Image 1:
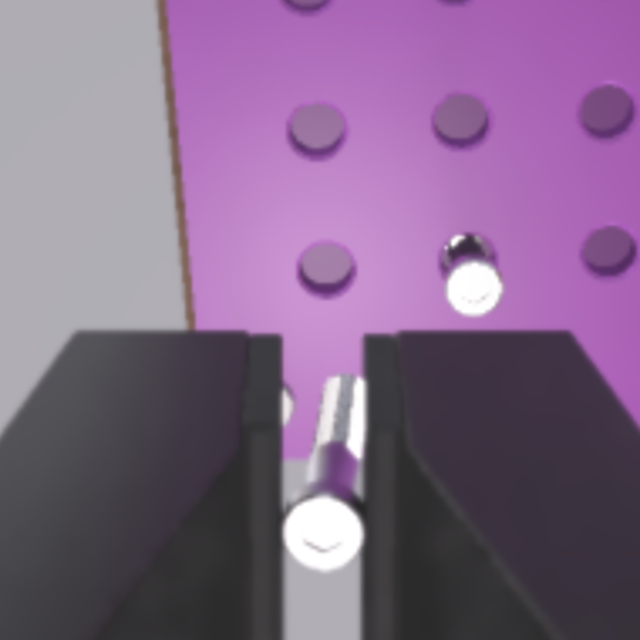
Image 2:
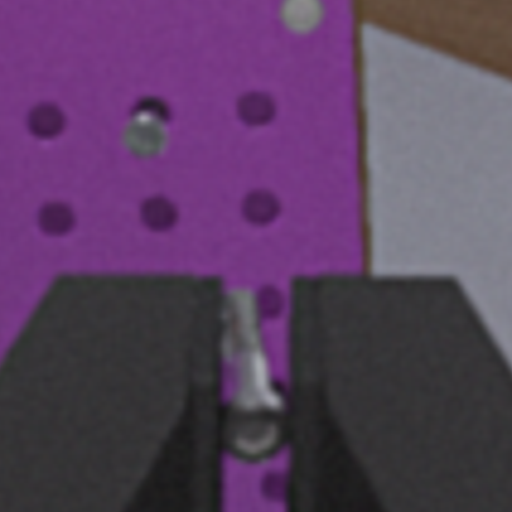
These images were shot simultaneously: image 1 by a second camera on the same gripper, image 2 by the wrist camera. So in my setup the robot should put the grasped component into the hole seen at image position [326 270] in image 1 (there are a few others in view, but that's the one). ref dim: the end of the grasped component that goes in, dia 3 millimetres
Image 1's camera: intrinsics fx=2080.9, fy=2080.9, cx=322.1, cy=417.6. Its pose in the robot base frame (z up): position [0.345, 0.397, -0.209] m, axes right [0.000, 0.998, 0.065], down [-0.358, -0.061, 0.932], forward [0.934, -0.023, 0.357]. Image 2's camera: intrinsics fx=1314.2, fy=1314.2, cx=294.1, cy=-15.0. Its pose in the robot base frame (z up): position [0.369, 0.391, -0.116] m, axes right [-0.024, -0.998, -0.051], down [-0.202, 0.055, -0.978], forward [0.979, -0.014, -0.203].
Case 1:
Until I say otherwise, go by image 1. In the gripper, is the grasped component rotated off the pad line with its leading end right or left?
right
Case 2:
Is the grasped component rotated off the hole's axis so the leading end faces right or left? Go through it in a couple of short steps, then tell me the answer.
Leading end at [345, 394]
20 mm back along its center line: [324, 526]
If it were straight, that would be at [349, 520]
The difference has a component of 25.0 px left
At about 18.14 px/mm, that's 25.0 / 18.14 = 1.4 mm
Its back end leans asin(1.4 / 20) = 4° that way, so its leading end points right
Answer: right
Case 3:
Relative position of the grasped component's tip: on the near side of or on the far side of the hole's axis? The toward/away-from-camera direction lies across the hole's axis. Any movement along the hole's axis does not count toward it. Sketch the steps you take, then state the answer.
Image 1: leading end at [345, 394], hole at [326, 270]
Image 2: leading end at [238, 304], hole at [255, 110]
Let g be the gap along the axis, d the offset away from image 1's camera, and s the offset to the right in image 1
s ≈ 1.2 mm
In image 1 it looks 7.9 mm out along the axis: 0.29 g + 0.96 d - 0.01 s = 7.9
In image 2 it looks 16.0 mm out along the axis: 0.29 g - 0.96 d + 0.03 s = 16.0
Solving: g = 41.2 mm, d = -4.2 mm
Answer: near side
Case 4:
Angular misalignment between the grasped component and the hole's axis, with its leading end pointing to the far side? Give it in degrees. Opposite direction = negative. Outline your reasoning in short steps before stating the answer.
If it were straight, the grasped component would be seen about 20° from end-on
It's seen about 22° from end-on
Its back end leans 22 - 20 = 2° to the far side, so its leading end points to the near side
Answer: -2
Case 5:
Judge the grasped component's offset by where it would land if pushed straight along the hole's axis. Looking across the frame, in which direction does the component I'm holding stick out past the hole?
To the right.
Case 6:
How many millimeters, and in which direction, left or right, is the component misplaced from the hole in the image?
1.2 mm, right
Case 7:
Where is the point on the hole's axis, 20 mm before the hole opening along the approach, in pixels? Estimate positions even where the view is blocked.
[326, 348]
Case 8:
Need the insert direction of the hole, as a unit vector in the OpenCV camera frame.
[0.00, -0.36, 0.93]
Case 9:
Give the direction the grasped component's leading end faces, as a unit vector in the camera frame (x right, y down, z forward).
[0.07, -0.38, 0.92]
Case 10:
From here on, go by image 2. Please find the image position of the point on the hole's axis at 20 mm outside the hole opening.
[254, 171]
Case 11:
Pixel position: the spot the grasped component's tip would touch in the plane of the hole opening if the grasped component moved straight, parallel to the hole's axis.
[245, 145]
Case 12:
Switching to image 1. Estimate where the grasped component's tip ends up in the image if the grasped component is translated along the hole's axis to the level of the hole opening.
[340, 222]
